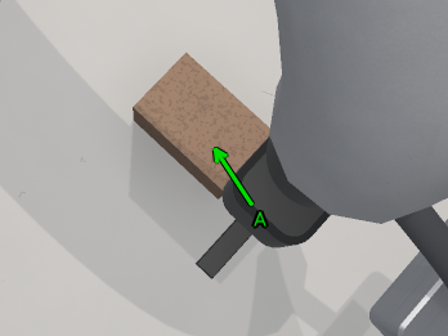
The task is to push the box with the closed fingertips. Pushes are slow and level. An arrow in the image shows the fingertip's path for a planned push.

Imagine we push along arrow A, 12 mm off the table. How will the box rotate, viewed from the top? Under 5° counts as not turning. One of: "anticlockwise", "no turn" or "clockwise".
no turn
